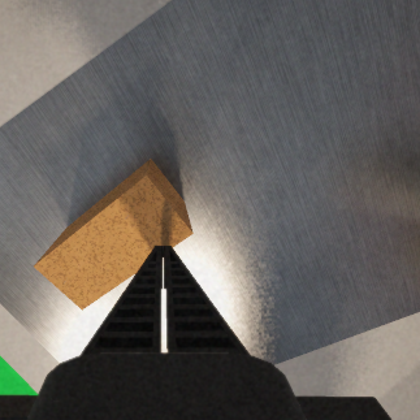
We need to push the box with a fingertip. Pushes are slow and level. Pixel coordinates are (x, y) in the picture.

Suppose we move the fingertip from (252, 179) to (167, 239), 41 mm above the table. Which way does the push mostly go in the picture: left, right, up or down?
left

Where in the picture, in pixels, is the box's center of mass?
(118, 230)

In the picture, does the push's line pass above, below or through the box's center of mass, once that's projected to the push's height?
Below it

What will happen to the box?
It slides, and turns clockwise by about 15° (seen from above).
